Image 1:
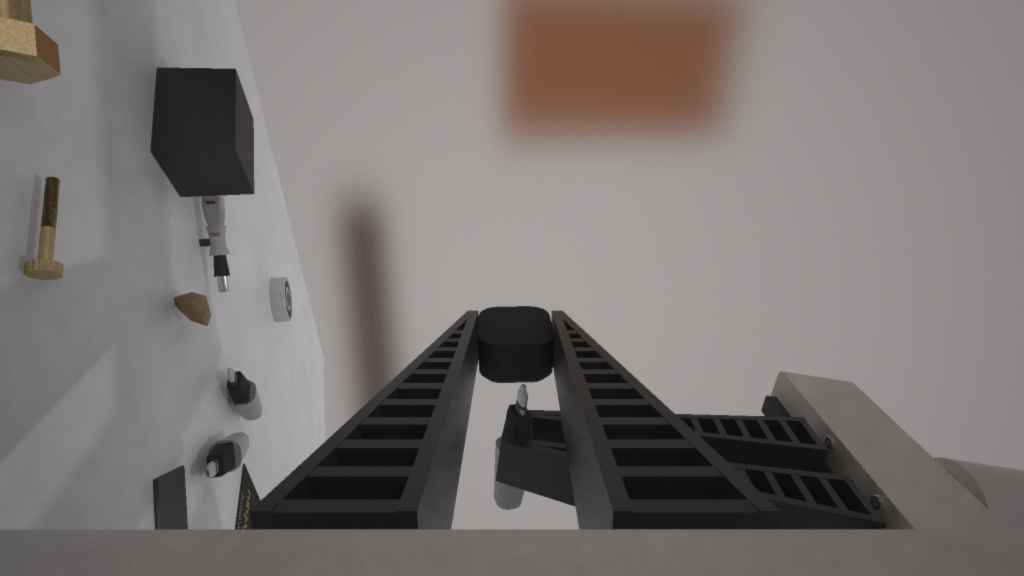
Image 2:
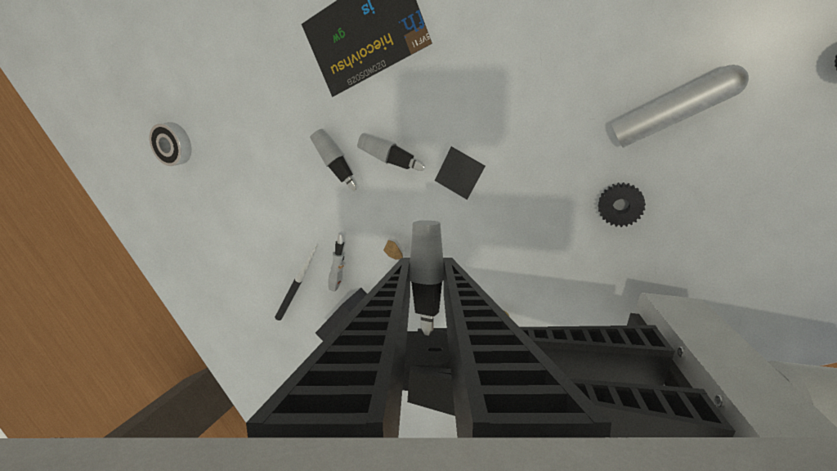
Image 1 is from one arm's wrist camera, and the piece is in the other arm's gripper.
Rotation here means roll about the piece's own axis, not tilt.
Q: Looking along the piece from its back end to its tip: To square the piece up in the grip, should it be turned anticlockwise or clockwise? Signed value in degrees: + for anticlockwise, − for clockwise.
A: 27

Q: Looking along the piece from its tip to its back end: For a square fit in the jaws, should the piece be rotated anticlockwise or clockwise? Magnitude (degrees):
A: 27° clockwise
